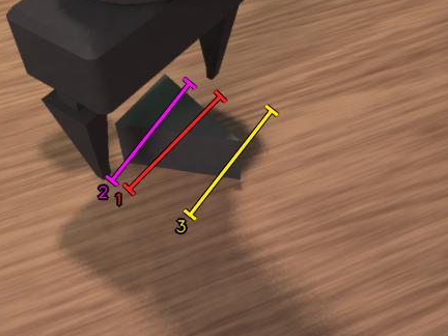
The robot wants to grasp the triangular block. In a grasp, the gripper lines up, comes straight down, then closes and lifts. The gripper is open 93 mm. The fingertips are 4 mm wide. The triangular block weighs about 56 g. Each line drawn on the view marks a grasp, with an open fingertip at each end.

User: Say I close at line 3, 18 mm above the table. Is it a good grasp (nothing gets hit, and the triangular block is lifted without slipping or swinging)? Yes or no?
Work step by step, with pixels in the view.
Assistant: Open fingertips: [190, 214] and [271, 110]
Way in: clear.
The fingers overlap it by 17 mm from their tips.
Width at the pads: 3 mm
Once gripped, the pads press on it about 20° from head-on.
Weight: about 56 g
Center of mass: [175, 131], 43 mm horizontally from the middle of where it's gripped
The pads can hold that.
Answer: Yes
